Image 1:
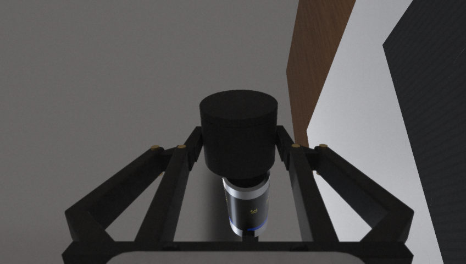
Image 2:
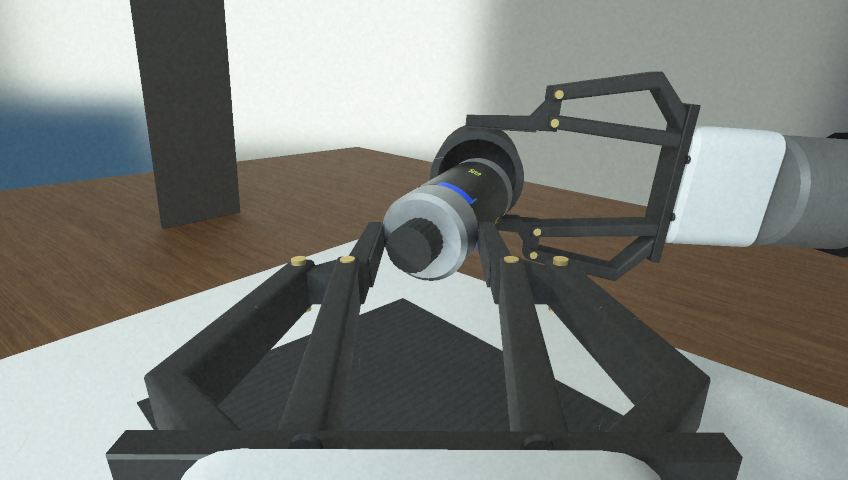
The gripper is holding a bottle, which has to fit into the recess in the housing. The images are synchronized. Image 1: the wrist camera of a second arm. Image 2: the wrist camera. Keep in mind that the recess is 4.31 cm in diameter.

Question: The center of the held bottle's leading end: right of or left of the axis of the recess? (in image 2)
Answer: Right
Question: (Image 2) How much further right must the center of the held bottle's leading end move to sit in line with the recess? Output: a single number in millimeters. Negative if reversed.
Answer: -1.9
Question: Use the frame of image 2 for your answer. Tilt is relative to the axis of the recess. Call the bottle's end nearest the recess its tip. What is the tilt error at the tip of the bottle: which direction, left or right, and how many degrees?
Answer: Right, 16°
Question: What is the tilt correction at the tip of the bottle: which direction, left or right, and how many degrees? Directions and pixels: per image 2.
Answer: Left, 16°
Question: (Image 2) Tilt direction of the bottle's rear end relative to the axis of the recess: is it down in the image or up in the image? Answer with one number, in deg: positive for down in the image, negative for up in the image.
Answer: +1
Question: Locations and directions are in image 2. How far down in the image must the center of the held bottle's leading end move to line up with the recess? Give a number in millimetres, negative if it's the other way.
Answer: -4.5
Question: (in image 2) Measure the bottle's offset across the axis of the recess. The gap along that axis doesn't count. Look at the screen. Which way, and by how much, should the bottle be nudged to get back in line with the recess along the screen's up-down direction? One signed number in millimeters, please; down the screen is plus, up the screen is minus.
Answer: -4.5 mm
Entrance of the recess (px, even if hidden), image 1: [239, 156]
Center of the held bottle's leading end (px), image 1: [245, 169]
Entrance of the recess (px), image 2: [476, 178]
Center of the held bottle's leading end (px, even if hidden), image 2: [479, 191]
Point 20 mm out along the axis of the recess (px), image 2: [475, 187]
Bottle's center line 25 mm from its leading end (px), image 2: [465, 203]
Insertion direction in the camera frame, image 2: [0.11, -0.34, 0.93]
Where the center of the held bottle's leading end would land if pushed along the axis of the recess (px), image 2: [479, 187]
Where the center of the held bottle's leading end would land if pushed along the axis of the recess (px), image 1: [245, 158]
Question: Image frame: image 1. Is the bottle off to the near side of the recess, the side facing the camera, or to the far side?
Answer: near
